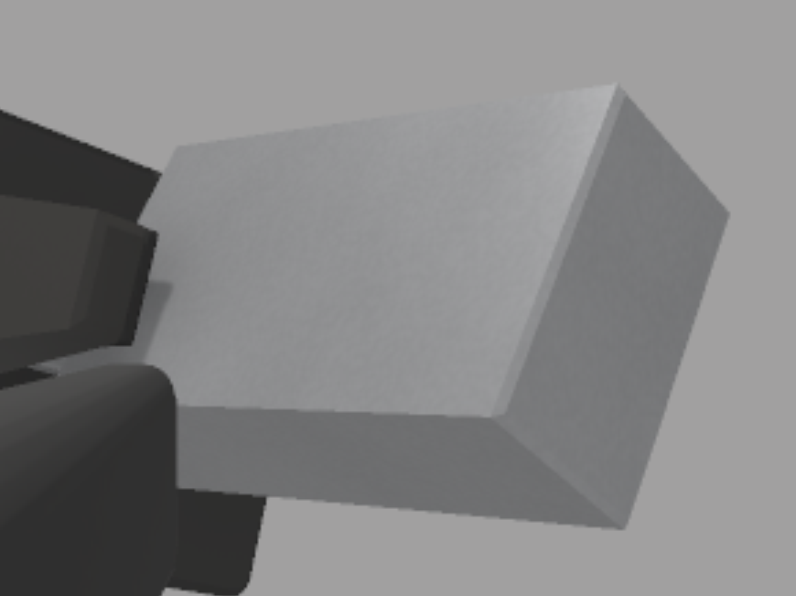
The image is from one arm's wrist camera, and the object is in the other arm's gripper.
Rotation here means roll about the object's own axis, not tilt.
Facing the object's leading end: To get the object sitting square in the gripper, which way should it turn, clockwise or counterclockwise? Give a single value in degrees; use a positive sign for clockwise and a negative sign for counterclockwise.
-16

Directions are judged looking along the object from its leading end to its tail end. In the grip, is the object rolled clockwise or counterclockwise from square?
Clockwise

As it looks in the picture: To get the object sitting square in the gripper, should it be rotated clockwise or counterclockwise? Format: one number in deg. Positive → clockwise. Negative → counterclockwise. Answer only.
-16
